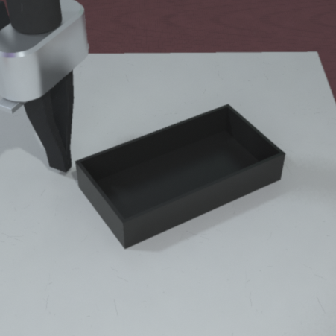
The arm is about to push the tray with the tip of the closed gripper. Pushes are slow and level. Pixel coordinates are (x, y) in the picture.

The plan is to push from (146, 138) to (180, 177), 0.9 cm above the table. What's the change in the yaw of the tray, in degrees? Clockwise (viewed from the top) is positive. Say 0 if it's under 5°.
0
